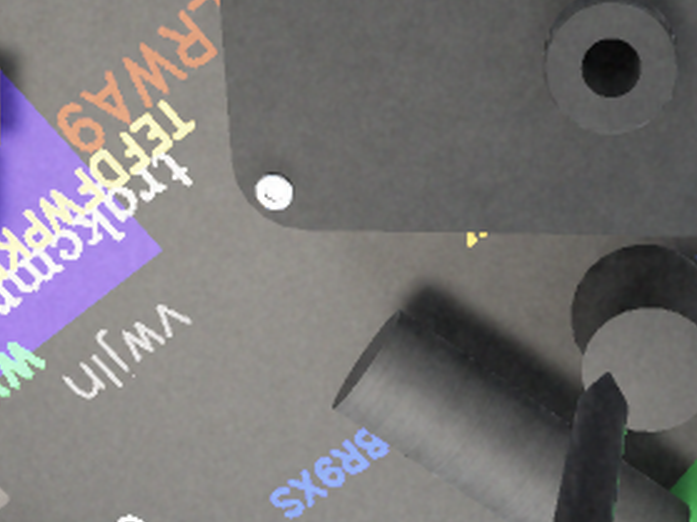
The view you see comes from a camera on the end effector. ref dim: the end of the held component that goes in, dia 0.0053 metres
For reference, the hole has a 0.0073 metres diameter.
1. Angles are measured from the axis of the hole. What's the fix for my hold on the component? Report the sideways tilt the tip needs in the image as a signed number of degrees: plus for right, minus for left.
-4.6°
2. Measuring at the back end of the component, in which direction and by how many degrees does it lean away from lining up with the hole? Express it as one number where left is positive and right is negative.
+4.6°
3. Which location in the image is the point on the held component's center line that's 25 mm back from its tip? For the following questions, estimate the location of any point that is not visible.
(588, 493)
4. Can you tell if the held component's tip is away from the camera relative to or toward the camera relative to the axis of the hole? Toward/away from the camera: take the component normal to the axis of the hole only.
away
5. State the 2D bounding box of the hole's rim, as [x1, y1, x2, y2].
[581, 38, 641, 97]
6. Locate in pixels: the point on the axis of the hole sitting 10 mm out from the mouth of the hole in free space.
(612, 86)
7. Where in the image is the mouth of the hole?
(611, 68)
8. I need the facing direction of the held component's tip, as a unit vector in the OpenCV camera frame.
[0.09, -0.39, 0.92]
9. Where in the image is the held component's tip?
(607, 375)
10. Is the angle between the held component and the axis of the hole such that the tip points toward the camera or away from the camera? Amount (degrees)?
toward, 1.7 degrees
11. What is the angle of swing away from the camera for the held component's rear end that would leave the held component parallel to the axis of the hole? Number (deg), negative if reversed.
-1.7
